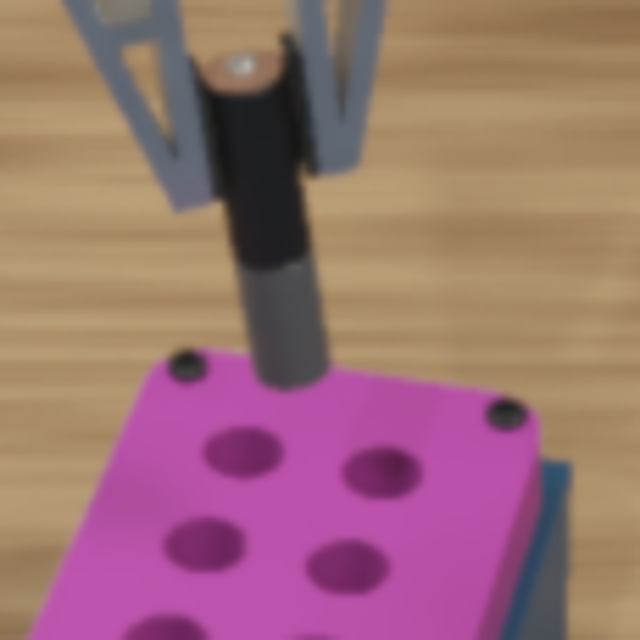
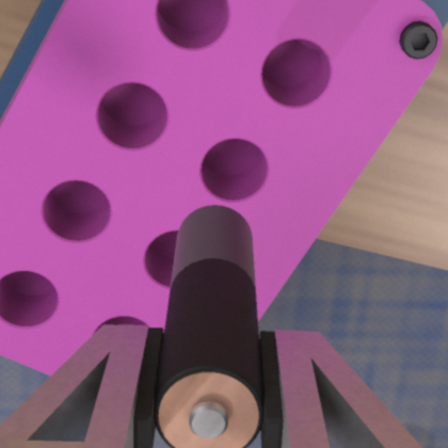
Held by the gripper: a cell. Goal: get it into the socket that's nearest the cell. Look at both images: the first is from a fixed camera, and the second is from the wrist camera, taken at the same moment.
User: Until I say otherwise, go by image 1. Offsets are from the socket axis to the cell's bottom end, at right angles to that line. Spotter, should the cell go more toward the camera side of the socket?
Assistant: Yes

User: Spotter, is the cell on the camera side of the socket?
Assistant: No

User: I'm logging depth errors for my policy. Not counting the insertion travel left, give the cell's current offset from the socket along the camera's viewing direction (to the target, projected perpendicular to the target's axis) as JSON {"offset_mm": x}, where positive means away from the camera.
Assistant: {"offset_mm": 1.6}

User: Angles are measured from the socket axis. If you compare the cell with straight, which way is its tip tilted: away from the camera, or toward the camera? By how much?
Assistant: Toward the camera, 3 degrees

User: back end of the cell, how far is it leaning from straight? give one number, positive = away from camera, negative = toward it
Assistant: +3°

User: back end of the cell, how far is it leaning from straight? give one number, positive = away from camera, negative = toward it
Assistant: +3°

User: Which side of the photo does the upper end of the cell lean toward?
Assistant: The left.

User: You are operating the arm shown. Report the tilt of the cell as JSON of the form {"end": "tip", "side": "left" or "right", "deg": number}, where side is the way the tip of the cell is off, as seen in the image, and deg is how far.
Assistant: {"end": "tip", "side": "right", "deg": 6}

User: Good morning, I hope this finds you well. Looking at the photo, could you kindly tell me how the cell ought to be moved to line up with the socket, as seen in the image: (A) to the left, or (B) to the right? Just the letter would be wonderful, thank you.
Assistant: B

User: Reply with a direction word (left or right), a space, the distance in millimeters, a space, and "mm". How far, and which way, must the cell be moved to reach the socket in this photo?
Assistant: right 6.5 mm

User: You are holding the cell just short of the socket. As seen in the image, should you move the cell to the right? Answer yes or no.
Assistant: Yes
